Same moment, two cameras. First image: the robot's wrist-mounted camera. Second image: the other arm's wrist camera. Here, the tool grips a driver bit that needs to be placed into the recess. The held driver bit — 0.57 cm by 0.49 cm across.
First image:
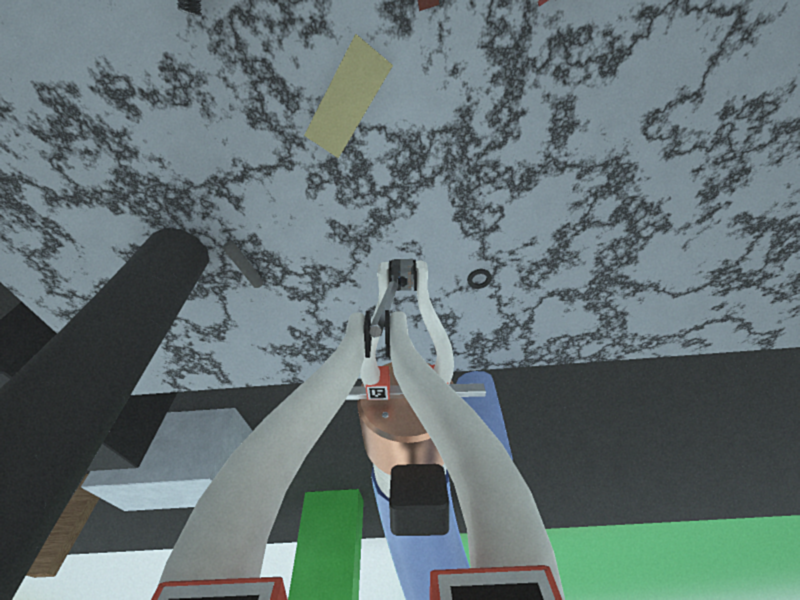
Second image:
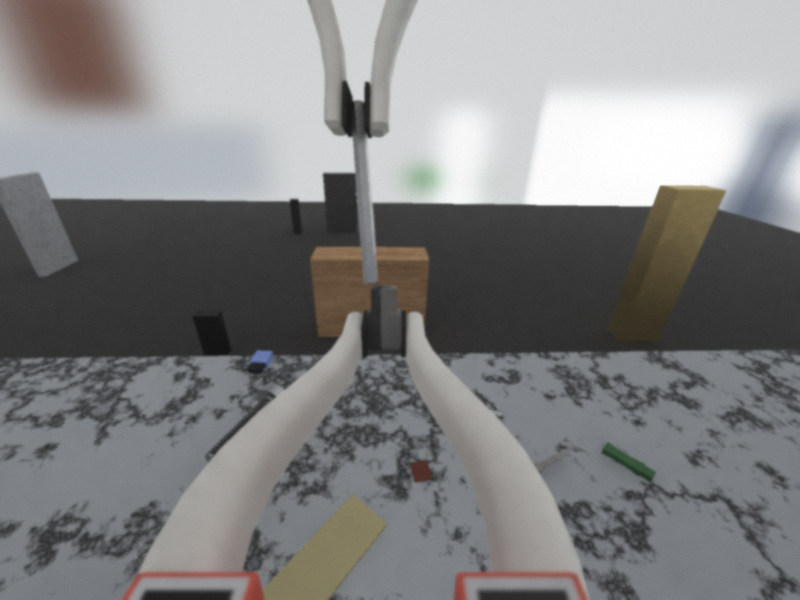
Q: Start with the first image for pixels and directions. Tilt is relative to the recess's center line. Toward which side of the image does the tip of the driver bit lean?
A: Right

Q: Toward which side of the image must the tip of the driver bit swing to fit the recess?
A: Left

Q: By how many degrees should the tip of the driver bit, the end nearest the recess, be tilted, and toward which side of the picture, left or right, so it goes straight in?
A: 4° to the left

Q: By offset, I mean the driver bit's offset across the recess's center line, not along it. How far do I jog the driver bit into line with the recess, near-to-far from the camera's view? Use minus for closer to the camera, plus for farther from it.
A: -1.9 mm

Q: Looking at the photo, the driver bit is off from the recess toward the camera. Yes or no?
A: No

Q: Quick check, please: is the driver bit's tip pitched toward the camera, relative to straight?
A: No

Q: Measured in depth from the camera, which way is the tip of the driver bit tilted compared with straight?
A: Away from the camera

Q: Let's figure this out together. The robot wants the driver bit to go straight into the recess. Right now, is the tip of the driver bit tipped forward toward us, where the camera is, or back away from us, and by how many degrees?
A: Back away from us, 5 degrees.

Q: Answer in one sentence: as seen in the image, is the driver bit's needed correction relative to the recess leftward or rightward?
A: Its needed correction is rightward.

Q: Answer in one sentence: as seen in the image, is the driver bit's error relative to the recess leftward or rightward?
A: Its error is leftward.

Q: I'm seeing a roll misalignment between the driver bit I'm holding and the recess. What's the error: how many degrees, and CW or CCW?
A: 16° CW

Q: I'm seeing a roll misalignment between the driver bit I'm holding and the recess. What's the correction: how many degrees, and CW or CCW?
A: 16° CCW

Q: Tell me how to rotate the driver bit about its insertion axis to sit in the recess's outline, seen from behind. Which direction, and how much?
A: Counterclockwise, 16 degrees
